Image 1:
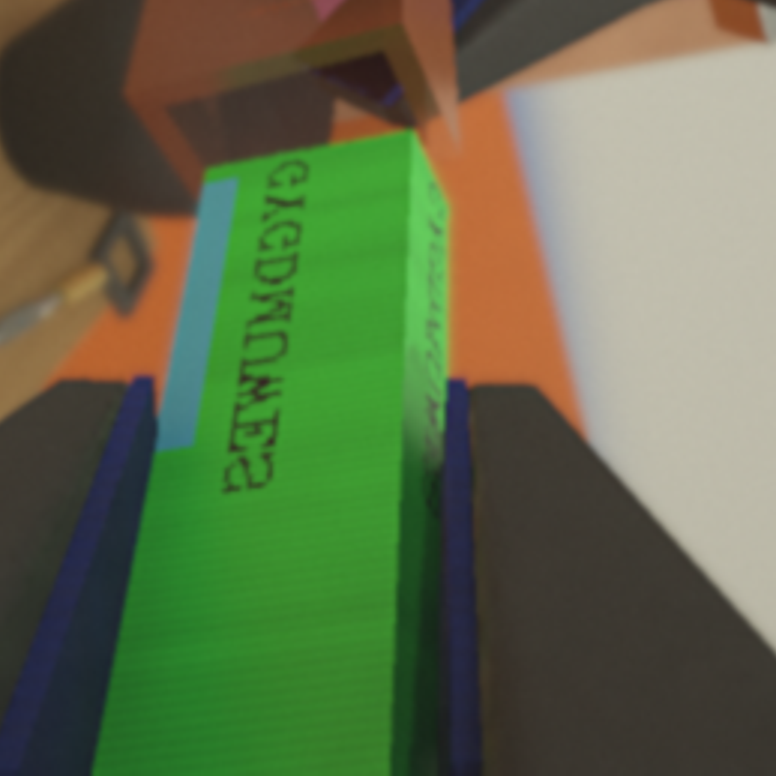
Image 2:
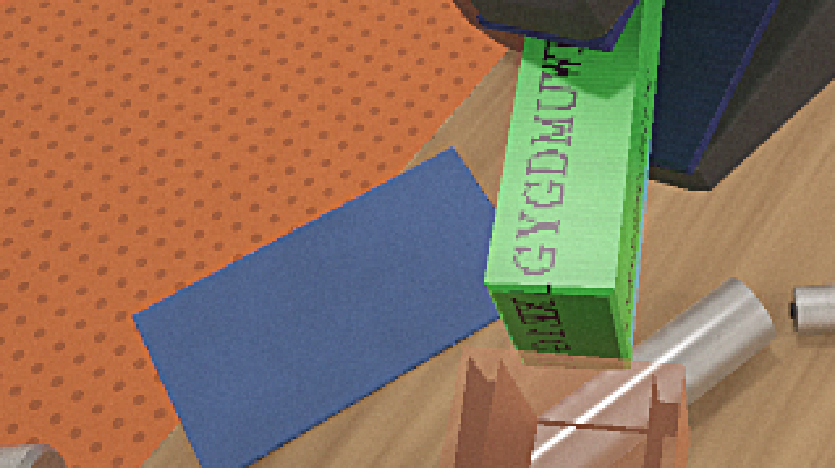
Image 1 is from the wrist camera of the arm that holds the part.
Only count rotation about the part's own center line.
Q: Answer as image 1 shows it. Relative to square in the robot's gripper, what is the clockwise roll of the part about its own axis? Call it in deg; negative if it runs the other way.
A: -19
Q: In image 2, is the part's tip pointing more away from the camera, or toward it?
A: toward
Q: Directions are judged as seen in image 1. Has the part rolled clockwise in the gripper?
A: no
